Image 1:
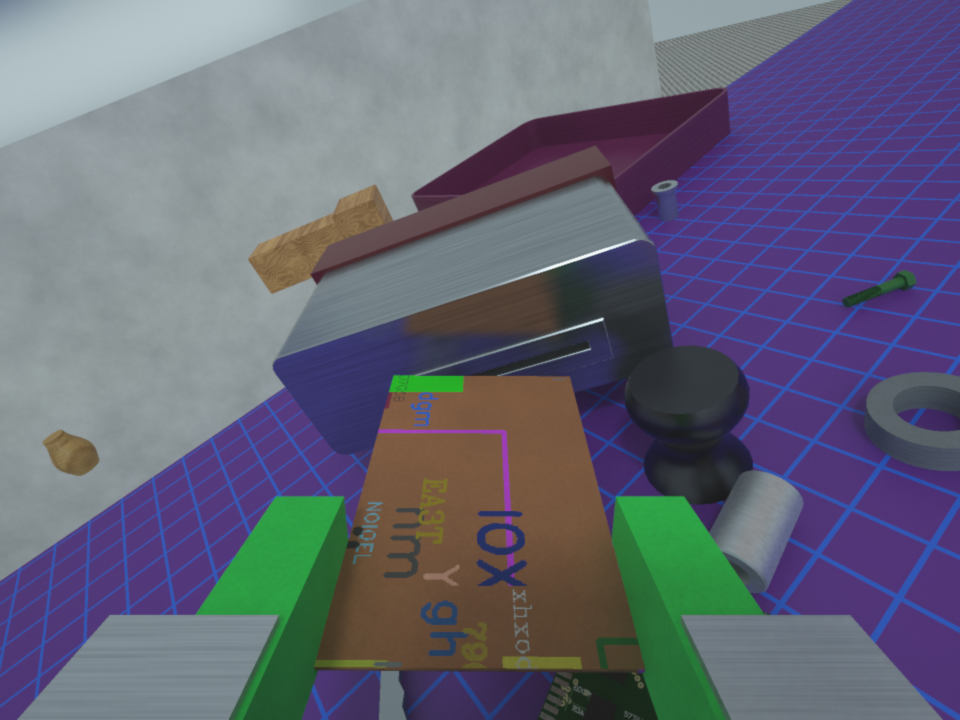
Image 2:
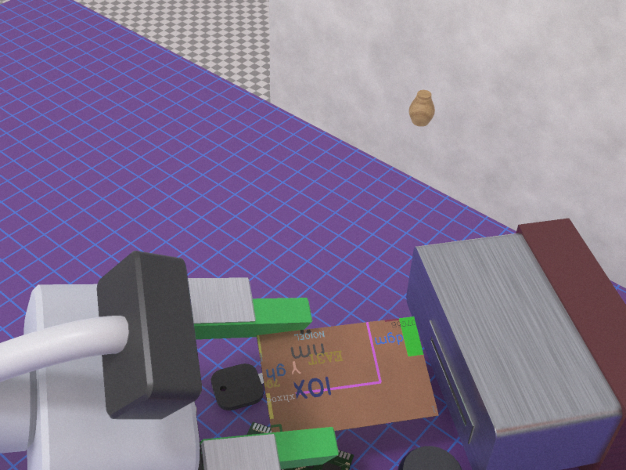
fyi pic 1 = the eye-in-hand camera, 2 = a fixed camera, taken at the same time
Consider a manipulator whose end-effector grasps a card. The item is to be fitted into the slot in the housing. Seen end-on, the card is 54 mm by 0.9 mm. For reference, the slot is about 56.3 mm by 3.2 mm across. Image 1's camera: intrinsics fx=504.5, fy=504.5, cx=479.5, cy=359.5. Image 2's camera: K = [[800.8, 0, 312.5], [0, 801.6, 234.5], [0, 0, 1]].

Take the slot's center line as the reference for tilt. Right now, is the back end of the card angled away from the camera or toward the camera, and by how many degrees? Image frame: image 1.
Toward the camera, 3 degrees

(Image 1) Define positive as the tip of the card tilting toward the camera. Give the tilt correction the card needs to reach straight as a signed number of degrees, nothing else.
3

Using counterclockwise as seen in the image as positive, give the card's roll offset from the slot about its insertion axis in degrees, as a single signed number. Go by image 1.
-20

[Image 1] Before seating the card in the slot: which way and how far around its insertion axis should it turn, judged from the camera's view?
counterclockwise 20°

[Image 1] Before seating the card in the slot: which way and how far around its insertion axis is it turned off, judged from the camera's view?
clockwise 20°

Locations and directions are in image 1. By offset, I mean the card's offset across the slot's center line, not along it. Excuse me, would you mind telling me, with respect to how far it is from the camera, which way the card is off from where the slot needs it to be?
Too near the camera

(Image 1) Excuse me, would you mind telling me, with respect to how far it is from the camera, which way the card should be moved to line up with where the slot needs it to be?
Farther from the camera

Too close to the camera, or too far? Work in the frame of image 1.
Too close.

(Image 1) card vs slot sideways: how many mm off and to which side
8 mm, left
